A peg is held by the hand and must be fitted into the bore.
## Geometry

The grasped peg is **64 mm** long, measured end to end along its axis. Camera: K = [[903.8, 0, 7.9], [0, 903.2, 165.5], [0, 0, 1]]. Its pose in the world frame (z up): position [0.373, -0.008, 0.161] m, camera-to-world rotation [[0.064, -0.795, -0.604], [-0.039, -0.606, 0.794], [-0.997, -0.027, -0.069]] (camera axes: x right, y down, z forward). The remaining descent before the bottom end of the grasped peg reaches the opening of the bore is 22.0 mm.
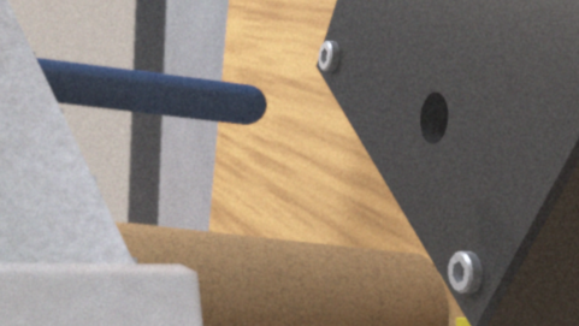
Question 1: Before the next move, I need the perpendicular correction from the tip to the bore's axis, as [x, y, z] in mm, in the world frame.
[-0.4, -0.7, 0.0]
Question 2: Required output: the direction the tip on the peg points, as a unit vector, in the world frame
[-0.15, 0.08, -0.99]
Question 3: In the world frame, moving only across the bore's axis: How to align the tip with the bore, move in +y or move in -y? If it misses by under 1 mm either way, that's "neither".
neither
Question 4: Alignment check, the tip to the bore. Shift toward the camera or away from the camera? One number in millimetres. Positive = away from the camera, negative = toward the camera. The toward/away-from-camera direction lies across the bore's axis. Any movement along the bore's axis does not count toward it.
-0.4
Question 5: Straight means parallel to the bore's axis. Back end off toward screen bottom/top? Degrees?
Toward screen top, 5°
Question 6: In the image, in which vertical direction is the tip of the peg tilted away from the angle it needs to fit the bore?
Down
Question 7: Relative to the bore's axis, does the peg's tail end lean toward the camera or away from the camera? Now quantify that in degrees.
Toward, 8°
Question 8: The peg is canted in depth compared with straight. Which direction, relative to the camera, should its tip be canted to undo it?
Toward the camera
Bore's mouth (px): [433, 118]
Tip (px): [264, 107]
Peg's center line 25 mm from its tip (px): [74, 83]
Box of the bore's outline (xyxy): [420, 91, 448, 144]
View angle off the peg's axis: 62°
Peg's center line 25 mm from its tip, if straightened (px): [67, 100]
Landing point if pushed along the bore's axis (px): [432, 112]
